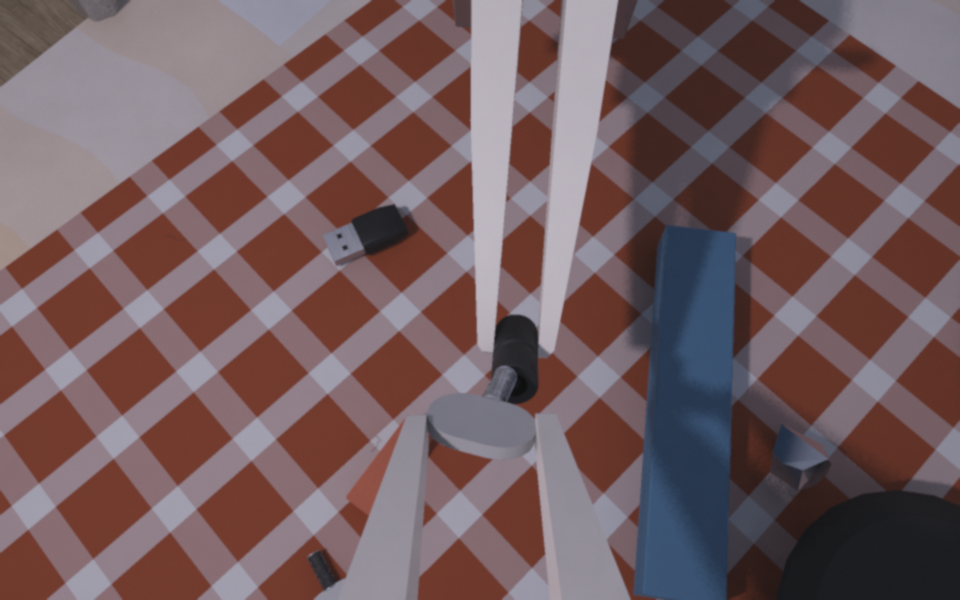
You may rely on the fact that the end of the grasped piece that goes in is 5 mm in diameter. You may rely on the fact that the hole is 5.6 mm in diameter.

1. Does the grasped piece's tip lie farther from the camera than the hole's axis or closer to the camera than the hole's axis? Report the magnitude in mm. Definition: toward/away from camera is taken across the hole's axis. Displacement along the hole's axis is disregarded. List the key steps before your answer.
Tip at (505, 375), hole at (514, 385)
Gap along the axis ≈ 1.8 mm
Pushed straight in, it lands at (506, 371)
Its miss has a component of 13.7 px closer to the camera
Scale that way ≈ 3.99 px/mm
Offset = 13.7 / 3.99 = 3.4 mm
Answer: closer, 3.4 mm

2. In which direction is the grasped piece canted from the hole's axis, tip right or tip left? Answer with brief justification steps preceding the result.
Tip at (505, 375)
20 mm back along its center line: (479, 428)
If it were straight, that would be at (503, 434)
The difference has a component of 23.6 px left
At about 5.38 px/mm, that's 23.6 / 5.38 = 4.4 mm
Its tail end leans asin(4.4 / 20) = 13° that way, so its tip points right
Answer: right

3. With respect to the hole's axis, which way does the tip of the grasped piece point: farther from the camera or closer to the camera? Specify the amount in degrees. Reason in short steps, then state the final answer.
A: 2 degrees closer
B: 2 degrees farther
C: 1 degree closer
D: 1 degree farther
Tip at (505, 375)
20 mm back along its center line: (479, 428)
If it were straight, that would be at (503, 434)
The difference has a component of 2.8 px closer to the camera
At about 4.38 px/mm, that's 2.8 / 4.38 = 0.6 mm
Its tail end leans asin(0.6 / 20) = 2° that way, so its tip points farther from the camera
Answer: B

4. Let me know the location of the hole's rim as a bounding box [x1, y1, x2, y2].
[501, 374, 527, 396]

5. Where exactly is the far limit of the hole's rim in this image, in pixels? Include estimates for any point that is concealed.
(513, 396)

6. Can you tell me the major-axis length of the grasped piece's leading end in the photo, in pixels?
23 px

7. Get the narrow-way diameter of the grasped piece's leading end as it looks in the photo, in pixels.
19 px

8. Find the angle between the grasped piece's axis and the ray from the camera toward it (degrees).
33 degrees

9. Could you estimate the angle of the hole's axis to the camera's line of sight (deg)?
33 degrees

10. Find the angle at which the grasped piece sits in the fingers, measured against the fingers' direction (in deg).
16 degrees

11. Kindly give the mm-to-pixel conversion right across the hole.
4.7

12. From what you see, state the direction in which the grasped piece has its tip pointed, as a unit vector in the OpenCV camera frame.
[0.27, -0.40, 0.87]

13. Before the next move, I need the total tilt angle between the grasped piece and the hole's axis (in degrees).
13 degrees
